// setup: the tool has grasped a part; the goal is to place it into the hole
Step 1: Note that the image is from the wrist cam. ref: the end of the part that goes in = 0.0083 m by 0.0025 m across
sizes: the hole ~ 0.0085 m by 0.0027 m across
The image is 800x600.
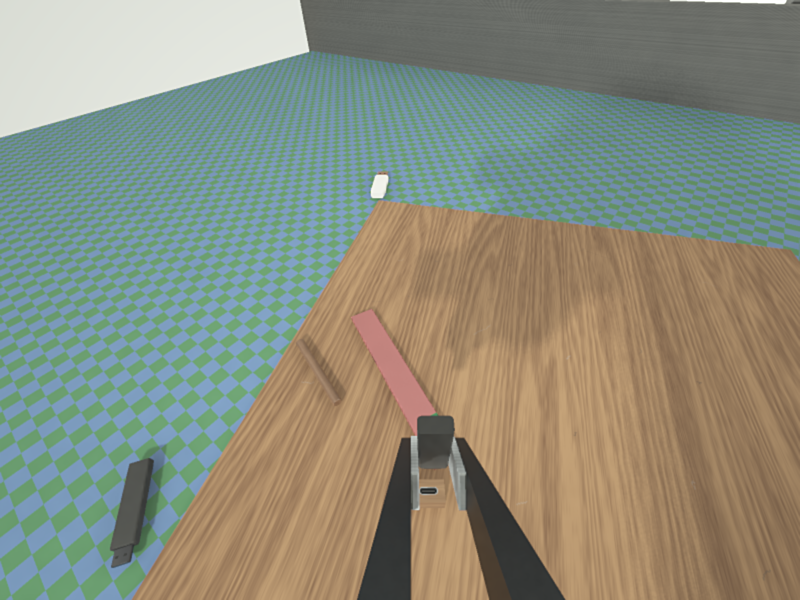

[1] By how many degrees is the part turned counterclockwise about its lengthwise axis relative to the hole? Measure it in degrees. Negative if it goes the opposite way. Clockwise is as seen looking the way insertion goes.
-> -1
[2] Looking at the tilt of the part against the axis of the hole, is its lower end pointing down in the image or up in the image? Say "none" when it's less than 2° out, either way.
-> Up
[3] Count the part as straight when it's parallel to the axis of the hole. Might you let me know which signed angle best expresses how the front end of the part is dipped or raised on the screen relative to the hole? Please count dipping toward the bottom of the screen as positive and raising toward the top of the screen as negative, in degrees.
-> -4°
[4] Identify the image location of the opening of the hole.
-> (428, 490)
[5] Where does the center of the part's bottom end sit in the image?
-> (432, 465)
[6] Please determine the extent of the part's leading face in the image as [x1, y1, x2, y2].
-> [422, 462, 442, 469]
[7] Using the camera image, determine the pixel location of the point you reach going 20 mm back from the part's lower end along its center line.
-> (433, 451)
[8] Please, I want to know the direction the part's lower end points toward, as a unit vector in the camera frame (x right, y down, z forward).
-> [0.06, 0.63, 0.77]
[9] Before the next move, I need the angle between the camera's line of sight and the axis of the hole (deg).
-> 15
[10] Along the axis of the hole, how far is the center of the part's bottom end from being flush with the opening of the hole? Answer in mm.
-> Can't tell exactly from nearly end-on: probably 26 to 46 mm. A look from the side would settle it.
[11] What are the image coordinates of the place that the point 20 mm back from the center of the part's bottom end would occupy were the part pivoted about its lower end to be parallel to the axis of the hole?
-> (434, 447)
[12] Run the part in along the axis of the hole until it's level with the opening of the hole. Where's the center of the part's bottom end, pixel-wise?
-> (429, 494)
